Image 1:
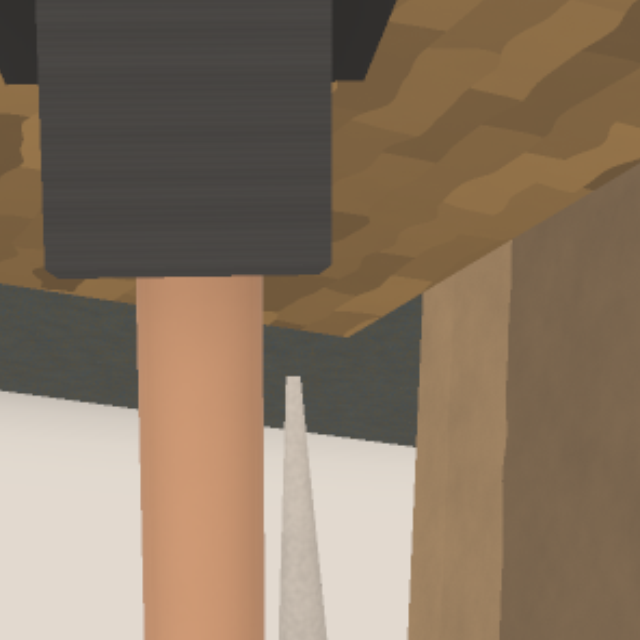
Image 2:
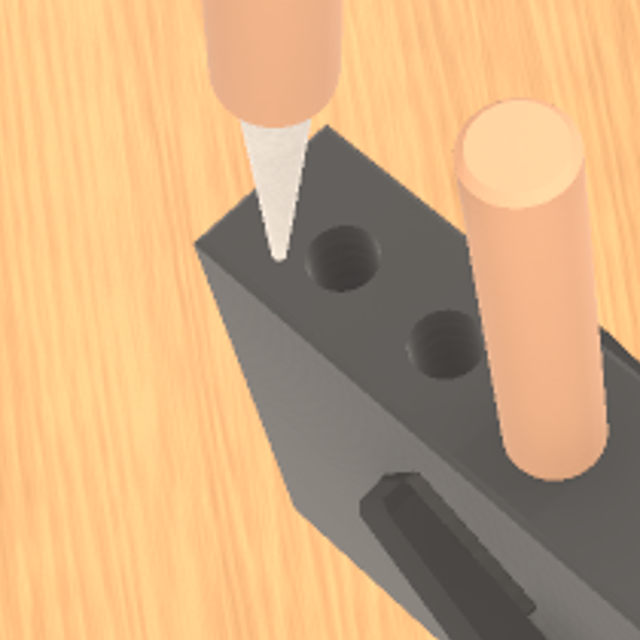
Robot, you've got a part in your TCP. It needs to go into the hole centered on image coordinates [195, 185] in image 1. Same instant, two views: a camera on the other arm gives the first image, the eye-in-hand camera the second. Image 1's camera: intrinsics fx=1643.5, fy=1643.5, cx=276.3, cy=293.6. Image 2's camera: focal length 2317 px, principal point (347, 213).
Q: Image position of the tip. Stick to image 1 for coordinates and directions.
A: (293, 376)
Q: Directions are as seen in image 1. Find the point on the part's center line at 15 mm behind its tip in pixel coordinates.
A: (298, 507)
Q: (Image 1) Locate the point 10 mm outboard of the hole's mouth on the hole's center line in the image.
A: (197, 271)
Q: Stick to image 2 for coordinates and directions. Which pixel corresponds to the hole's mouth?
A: (343, 258)
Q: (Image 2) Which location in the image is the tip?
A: (279, 253)
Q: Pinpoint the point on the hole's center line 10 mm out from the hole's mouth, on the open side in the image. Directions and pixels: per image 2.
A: (331, 216)
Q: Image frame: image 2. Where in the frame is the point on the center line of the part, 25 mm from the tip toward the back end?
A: (277, 169)
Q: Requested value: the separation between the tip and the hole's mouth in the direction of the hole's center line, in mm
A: 21
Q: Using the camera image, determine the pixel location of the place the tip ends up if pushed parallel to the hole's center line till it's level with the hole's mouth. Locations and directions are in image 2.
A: (307, 342)
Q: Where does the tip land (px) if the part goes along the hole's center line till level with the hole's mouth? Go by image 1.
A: (292, 190)
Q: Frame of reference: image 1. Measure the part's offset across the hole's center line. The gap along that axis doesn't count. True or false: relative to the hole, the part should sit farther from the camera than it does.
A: True
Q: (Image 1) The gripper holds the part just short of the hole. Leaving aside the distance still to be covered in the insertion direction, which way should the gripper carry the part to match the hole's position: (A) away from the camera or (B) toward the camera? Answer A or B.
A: A
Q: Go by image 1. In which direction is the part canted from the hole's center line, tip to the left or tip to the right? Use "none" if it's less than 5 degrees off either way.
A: none
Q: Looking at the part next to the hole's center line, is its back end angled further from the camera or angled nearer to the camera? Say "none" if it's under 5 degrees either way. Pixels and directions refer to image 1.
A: Nearer
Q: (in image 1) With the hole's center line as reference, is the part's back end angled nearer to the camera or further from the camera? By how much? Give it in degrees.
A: 13 degrees nearer
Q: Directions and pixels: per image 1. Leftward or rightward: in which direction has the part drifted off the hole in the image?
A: Rightward
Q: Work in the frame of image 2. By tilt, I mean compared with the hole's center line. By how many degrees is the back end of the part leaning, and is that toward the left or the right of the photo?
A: 6°, toward the right.
